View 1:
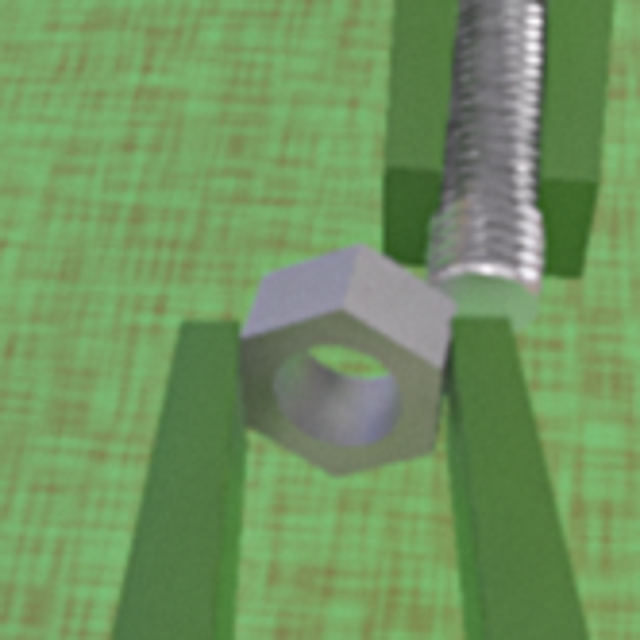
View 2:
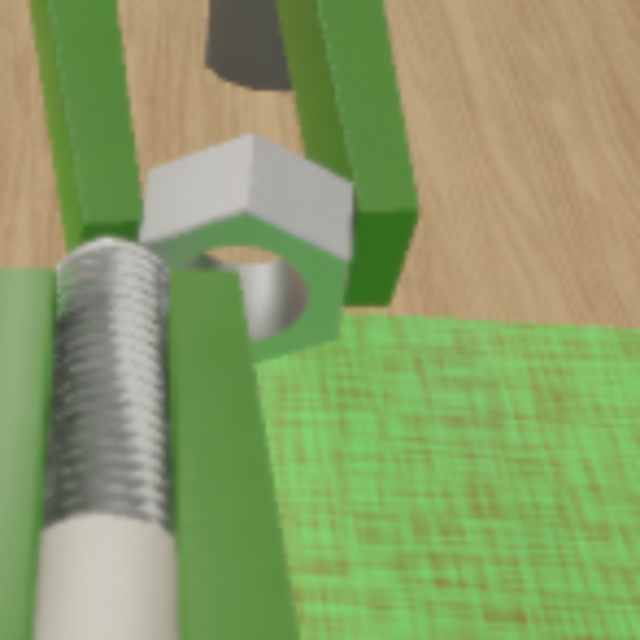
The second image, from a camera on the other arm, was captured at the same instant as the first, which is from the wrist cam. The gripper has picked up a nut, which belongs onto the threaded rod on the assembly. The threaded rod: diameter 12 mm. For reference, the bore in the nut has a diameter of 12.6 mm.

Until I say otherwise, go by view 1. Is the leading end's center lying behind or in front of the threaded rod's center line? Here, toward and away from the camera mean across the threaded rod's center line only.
behind
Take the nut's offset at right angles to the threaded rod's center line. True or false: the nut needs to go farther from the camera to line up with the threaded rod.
False
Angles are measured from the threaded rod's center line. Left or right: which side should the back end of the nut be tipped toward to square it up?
Right
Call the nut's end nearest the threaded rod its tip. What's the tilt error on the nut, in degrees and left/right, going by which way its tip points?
6° right
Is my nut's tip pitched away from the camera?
Yes.
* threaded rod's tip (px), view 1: (481, 305)
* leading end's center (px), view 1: (358, 329)
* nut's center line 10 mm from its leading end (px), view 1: (338, 396)
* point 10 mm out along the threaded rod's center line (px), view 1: (475, 388)
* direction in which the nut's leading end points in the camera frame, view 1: [0.19, -0.67, 0.72]
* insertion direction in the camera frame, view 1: [0.10, -0.83, 0.54]
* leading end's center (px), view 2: (240, 294)
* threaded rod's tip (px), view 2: (110, 291)
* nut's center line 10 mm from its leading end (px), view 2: (246, 220)
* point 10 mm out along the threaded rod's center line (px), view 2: (111, 235)
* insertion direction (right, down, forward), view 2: [-0.03, 0.61, -0.79]
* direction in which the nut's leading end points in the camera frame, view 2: [-0.12, 0.77, -0.62]
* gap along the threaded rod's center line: 2.8 mm
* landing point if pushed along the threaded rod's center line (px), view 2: (241, 310)
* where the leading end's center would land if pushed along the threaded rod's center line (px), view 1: (360, 307)
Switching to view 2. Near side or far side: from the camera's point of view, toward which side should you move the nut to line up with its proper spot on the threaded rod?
Near side
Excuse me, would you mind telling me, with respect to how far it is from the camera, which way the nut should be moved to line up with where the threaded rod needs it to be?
Nearer the camera
